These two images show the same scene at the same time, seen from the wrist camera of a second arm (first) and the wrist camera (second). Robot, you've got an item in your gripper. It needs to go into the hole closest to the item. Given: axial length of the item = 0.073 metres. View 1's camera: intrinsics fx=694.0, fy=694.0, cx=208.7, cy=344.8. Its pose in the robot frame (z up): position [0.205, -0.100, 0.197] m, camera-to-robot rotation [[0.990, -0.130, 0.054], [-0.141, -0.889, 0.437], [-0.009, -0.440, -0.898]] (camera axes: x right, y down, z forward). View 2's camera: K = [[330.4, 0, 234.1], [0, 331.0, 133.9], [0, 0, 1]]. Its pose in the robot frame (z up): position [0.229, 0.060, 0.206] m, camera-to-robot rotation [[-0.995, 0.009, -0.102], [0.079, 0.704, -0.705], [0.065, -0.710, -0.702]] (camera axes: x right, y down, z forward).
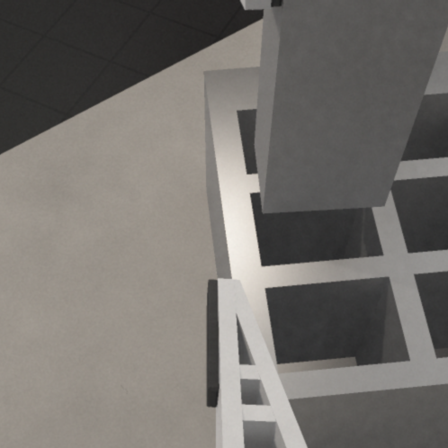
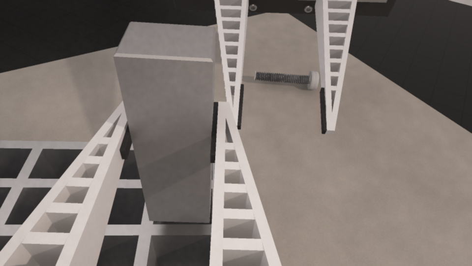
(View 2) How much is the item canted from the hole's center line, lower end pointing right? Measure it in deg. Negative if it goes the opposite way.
0
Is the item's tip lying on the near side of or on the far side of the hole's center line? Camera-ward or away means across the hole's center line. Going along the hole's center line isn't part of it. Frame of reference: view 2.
near side
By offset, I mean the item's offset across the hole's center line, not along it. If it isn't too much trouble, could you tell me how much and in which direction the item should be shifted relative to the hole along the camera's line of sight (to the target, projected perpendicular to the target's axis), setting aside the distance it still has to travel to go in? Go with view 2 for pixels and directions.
4.8 mm away from the camera
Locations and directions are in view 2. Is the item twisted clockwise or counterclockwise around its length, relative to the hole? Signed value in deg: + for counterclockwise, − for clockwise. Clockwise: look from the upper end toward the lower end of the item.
-2
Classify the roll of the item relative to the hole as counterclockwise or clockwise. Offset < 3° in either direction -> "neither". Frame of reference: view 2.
neither
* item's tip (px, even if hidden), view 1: [317, 176]
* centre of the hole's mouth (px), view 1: [315, 223]
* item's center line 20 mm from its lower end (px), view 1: [333, 97]
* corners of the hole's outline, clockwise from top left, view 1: [249, 192], [365, 182], [383, 255], [261, 266]
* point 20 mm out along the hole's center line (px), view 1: [329, 155]
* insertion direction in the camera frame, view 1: [0.01, 0.44, 0.90]
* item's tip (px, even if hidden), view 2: [182, 204]
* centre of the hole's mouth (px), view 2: [184, 205]
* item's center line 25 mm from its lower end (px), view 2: [178, 163]
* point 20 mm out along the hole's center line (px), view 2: [182, 176]
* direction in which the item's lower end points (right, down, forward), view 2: [-0.07, 0.71, 0.70]
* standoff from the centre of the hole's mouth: 0.85 cm
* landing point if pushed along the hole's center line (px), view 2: [183, 215]
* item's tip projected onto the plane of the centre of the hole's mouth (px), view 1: [311, 204]
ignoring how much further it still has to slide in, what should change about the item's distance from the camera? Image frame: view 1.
make it closer
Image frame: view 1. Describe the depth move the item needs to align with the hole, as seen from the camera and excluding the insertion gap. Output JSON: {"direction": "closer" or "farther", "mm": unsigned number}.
{"direction": "closer", "mm": 4.6}
